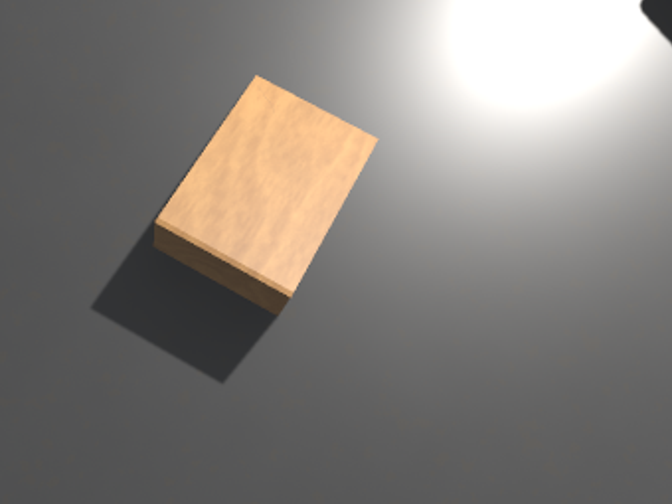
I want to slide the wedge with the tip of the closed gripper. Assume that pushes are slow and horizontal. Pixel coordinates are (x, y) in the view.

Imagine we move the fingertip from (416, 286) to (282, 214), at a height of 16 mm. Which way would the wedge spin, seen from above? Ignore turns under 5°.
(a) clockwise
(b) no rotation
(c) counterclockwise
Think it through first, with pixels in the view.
In the view, it goes mostly left.
The center of mass is at (256, 208). Projected to the push's height, it's at (258, 201).
The push's line passes through the center of mass.
Pushing left, through the center of mass, slides it with almost no turn.
Answer: b
